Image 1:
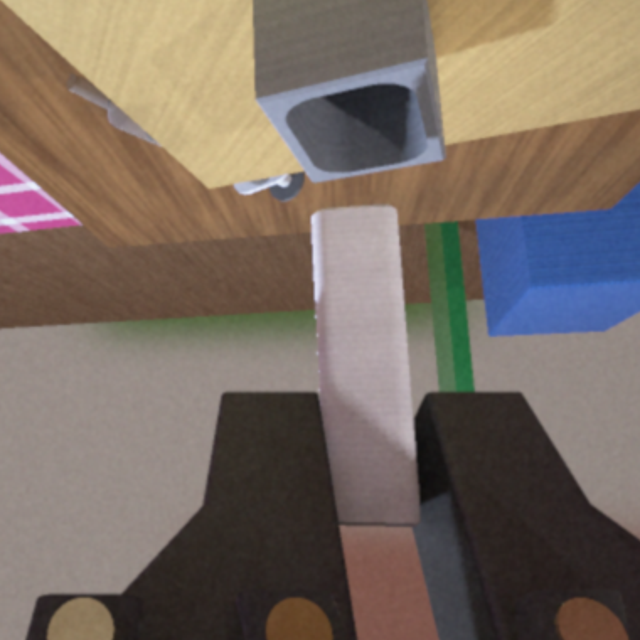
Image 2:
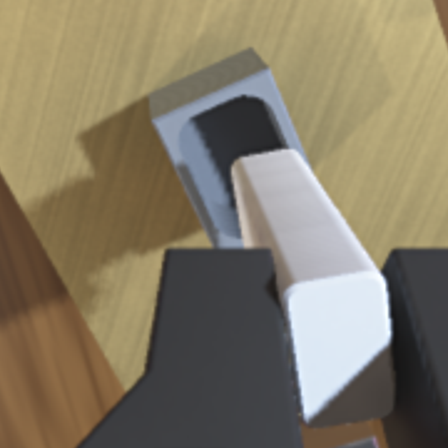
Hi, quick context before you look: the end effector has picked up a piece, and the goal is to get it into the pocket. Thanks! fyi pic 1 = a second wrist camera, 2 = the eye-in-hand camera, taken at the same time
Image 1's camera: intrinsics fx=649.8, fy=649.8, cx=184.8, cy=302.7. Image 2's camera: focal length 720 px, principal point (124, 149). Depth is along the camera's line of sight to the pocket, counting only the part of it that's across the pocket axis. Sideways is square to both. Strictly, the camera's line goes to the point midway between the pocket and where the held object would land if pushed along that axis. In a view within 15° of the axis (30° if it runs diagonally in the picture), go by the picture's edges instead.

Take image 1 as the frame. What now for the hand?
Turn the piece 13.8 deg counterclockwise, as seen from its tail end. Then push it straight in.
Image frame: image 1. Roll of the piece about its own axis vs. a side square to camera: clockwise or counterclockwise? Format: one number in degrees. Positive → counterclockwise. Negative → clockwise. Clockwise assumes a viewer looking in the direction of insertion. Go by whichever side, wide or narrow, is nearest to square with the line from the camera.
-3.5
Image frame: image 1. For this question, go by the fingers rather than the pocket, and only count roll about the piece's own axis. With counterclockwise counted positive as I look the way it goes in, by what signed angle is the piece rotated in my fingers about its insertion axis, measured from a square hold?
11.5°
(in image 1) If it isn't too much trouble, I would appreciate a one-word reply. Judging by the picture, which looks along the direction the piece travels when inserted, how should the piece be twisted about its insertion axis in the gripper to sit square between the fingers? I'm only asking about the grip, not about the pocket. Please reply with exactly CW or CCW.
CW
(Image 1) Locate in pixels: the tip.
(351, 229)
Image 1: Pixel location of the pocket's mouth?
(359, 134)
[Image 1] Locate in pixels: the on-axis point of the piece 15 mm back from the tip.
(359, 367)
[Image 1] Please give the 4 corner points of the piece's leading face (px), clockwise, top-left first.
(311, 208), (398, 201), (384, 247), (313, 251)
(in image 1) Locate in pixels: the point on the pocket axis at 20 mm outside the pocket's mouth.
(370, 306)
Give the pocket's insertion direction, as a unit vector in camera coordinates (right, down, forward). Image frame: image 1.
[0.00, -0.97, 0.22]
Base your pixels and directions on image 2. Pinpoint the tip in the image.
(271, 207)
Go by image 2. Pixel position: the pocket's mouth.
(243, 169)
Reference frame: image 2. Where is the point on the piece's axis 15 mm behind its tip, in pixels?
(300, 267)
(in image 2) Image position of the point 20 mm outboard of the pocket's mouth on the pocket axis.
(271, 234)
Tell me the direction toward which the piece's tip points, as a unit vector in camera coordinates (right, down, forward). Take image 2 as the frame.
[0.00, -0.33, 0.94]
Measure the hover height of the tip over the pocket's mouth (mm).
11
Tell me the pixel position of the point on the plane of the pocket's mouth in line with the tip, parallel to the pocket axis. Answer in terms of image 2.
(255, 172)
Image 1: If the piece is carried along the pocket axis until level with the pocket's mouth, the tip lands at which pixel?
(345, 132)
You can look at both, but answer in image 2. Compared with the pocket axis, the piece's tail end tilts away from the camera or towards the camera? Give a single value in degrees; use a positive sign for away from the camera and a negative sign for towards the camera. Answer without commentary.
0.0
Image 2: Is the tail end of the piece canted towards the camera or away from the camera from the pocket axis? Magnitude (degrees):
0.0 deg
